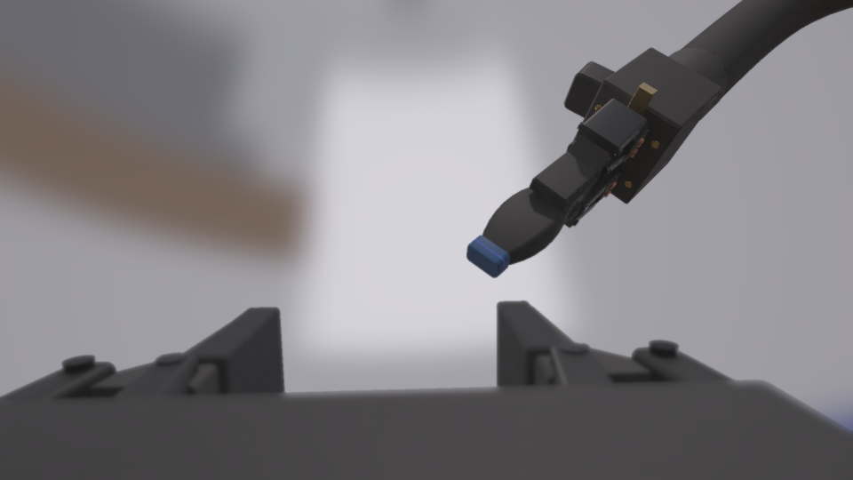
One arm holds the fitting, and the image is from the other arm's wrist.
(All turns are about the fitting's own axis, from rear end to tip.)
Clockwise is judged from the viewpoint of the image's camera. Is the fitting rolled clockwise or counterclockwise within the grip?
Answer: counterclockwise

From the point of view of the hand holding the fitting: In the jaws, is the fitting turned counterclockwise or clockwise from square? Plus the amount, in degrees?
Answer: 9 deg clockwise

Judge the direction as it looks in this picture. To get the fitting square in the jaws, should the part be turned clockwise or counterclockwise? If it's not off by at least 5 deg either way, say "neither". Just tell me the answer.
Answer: clockwise

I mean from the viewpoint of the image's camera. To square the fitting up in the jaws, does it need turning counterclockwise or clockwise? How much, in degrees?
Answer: 9 deg clockwise
